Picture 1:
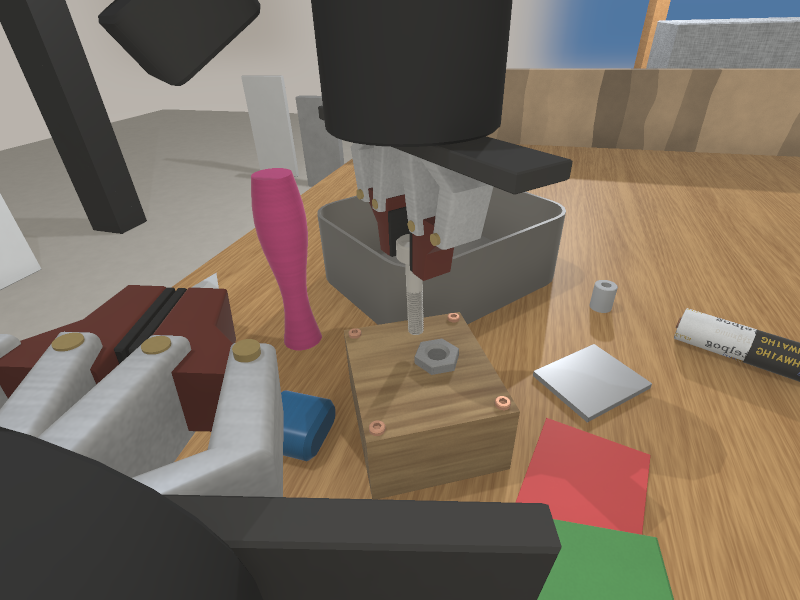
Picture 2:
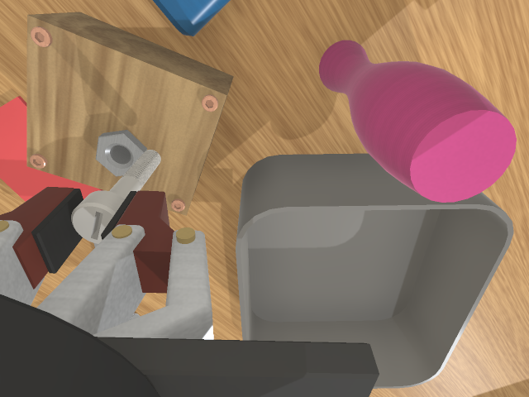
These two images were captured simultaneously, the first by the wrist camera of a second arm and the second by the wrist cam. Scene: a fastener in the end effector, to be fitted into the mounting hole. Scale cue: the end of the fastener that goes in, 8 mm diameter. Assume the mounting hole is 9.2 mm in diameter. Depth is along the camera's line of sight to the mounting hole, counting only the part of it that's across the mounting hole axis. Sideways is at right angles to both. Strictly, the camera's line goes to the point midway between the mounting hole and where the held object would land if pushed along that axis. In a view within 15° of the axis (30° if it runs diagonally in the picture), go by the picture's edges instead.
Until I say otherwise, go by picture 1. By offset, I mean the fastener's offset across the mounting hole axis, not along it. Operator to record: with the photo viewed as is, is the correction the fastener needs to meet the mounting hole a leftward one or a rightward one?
Rightward

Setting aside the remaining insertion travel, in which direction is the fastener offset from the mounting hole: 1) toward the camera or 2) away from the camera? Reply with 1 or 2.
2
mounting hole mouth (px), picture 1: (437, 351)
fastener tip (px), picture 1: (415, 330)
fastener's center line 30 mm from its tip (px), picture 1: (414, 280)
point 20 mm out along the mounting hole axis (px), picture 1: (437, 318)
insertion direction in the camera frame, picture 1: [0.03, 0.84, 0.55]
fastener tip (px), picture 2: (152, 157)
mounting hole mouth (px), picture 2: (119, 156)
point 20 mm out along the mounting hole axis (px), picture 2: (99, 177)
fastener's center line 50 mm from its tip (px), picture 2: (98, 224)
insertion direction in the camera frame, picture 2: [-0.01, -0.53, 0.85]
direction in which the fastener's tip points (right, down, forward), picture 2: [0.01, -0.51, 0.86]
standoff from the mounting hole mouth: 3.8 mm
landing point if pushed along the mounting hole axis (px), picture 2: (154, 154)
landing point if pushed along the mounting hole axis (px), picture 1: (415, 336)

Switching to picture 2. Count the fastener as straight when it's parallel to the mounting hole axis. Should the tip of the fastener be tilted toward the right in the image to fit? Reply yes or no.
no

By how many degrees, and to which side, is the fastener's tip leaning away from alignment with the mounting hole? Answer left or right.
2 degrees, right
